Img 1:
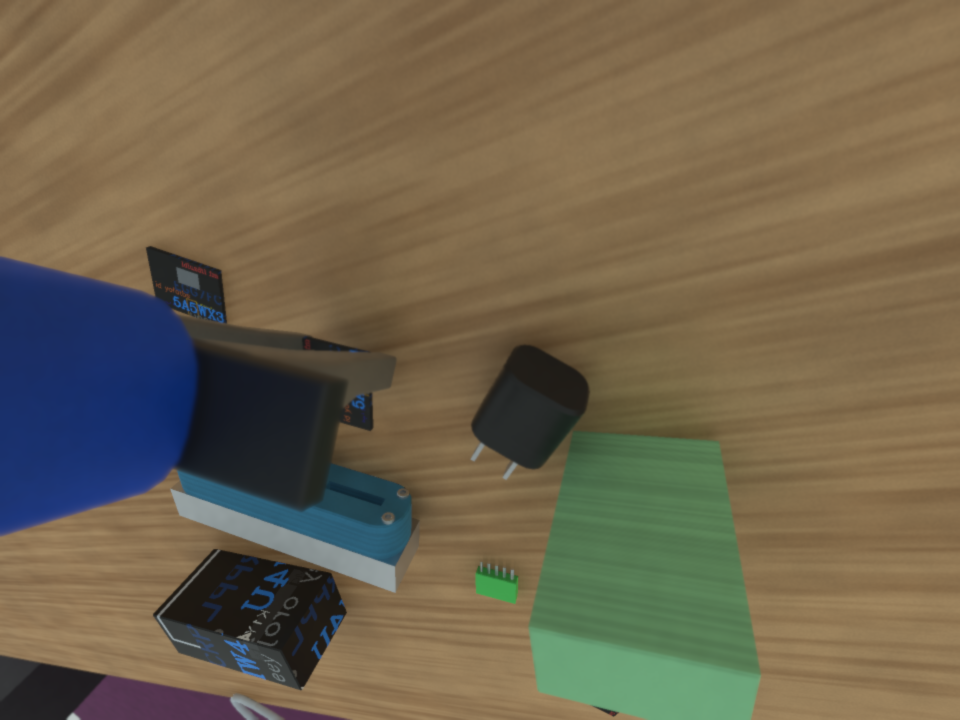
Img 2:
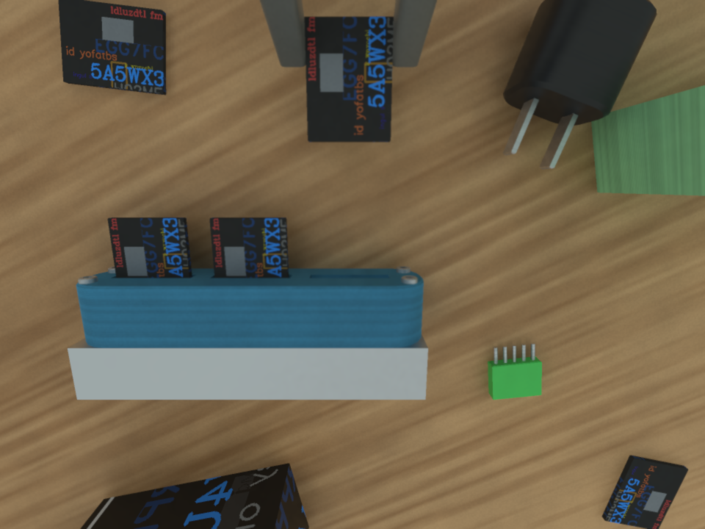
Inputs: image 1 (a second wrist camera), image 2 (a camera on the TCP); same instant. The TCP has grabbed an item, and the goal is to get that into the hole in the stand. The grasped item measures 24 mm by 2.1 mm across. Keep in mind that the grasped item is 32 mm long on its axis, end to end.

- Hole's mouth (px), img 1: [354, 493]
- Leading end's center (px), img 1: [342, 421]
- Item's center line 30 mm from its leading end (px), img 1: [336, 350]
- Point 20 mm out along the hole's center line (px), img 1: [352, 457]
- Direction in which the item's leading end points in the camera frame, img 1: [-0.09, 0.85, 0.52]
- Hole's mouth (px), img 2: [349, 276]
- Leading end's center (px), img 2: [349, 141]
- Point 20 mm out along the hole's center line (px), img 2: [349, 215]
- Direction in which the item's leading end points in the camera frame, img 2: [0.00, 0.98, 0.22]
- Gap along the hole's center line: 41.8 mm
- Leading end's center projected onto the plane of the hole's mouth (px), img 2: [349, 280]
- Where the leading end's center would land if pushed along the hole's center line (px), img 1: [348, 501]
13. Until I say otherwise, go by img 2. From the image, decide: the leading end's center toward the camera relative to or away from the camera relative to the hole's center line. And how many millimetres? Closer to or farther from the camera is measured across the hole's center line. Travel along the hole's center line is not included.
Toward, 4.9 mm
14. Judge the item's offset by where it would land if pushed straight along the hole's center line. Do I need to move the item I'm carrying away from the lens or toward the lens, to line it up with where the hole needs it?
I need to move it away from the lens.
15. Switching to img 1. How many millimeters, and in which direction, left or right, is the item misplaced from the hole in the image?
2.7 mm, left
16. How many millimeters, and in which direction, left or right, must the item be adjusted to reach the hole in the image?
2.7 mm, right
